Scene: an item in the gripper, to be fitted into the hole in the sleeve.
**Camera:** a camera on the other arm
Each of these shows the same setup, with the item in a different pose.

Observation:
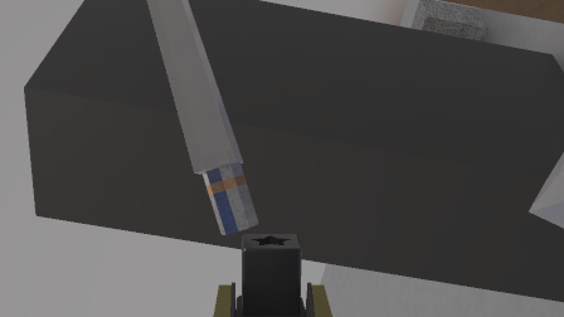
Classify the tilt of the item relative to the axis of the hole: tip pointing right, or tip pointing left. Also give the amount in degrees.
Right, 17 deg

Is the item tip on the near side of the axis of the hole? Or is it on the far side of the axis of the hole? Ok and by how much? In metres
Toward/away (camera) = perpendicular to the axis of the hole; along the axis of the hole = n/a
Far side, 0.0026 m
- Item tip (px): (239, 230)
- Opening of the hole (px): (271, 240)
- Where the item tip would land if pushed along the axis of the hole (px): (239, 237)

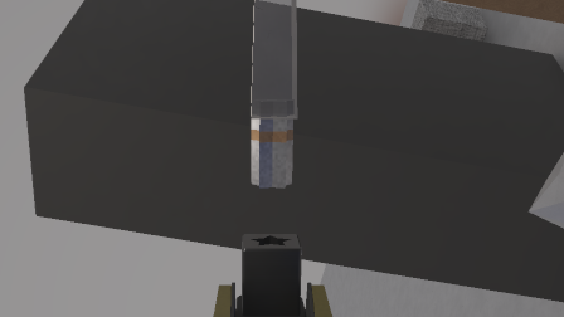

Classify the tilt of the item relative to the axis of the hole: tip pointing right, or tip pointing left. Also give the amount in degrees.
0 deg

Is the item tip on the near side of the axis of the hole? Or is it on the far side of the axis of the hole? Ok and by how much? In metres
0.0000 m
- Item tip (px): (271, 185)
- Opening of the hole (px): (271, 240)
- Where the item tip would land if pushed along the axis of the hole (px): (271, 240)

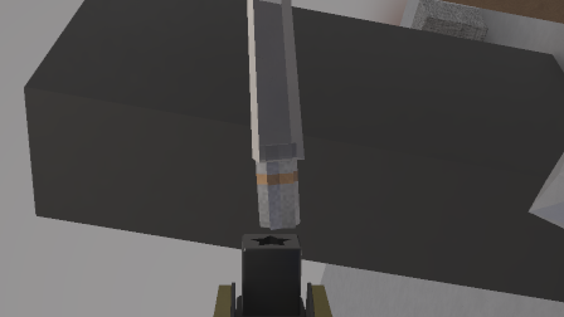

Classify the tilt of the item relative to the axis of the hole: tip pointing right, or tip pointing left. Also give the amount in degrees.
Right, 4 deg

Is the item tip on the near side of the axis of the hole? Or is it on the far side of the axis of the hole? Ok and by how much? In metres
Near side, 0.0011 m
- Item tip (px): (280, 226)
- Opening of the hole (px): (271, 240)
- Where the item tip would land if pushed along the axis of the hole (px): (280, 242)

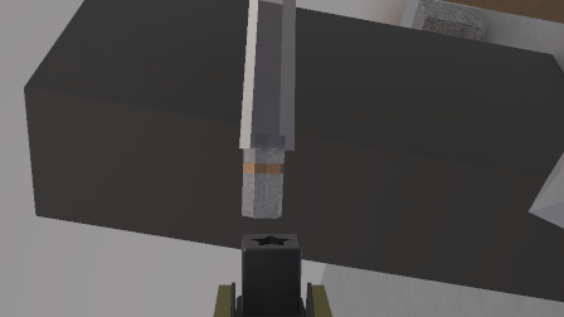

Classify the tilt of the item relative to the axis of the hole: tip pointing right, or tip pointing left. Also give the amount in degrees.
Left, 2 deg

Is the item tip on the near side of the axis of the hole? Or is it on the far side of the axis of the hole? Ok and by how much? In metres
Far side, 0.0001 m
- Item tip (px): (262, 217)
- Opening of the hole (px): (271, 240)
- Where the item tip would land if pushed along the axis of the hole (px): (262, 240)
